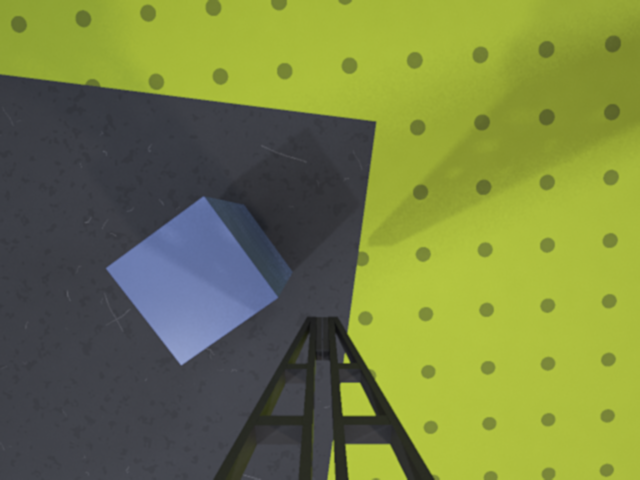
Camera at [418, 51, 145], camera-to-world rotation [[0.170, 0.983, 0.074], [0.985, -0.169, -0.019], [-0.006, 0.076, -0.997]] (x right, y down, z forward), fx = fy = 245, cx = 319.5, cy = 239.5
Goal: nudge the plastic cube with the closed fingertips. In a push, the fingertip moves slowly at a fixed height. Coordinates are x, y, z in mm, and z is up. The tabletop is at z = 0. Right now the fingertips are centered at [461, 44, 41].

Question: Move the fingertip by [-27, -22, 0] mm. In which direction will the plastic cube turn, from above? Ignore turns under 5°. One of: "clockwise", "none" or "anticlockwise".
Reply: anticlockwise

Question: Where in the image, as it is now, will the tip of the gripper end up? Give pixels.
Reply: [262, 269]
